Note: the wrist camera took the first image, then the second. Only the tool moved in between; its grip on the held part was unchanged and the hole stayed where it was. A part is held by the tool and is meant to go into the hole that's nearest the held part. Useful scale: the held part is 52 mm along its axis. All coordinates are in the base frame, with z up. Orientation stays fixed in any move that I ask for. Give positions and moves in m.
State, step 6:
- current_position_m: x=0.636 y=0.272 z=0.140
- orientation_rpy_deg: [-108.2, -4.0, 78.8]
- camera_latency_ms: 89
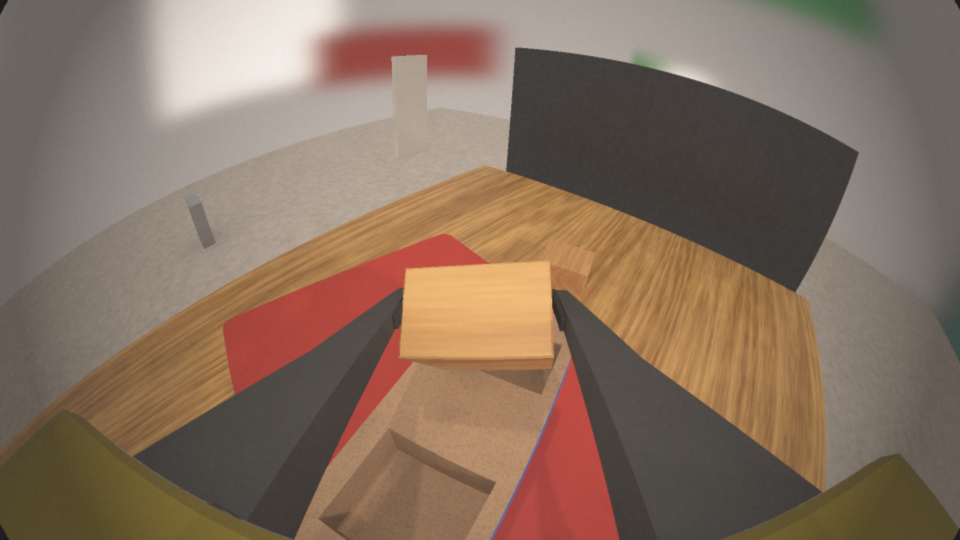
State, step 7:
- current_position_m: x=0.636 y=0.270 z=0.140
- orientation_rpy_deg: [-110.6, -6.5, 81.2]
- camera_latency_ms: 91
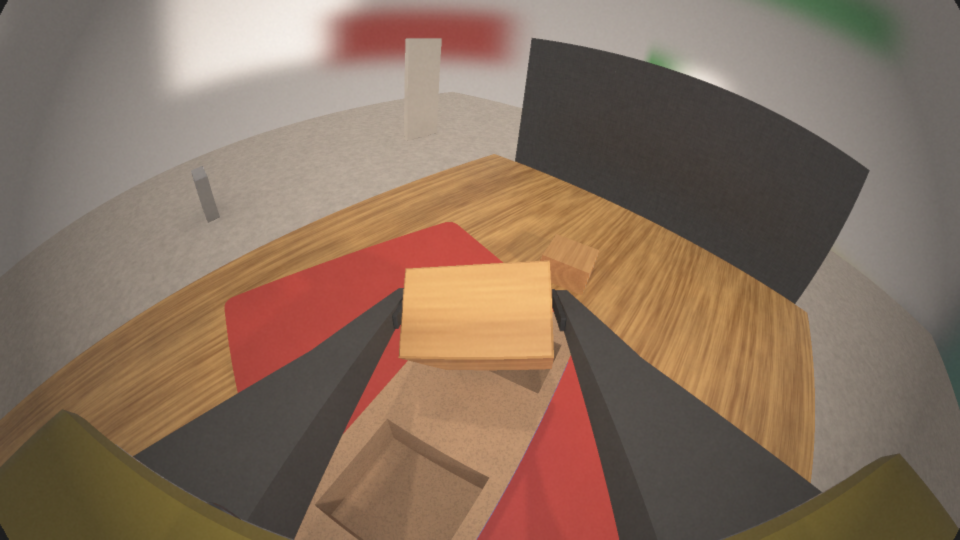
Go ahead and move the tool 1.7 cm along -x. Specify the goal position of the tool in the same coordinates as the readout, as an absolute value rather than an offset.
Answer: x=0.619 y=0.270 z=0.140
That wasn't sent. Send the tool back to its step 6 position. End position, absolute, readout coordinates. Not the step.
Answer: x=0.636 y=0.272 z=0.140
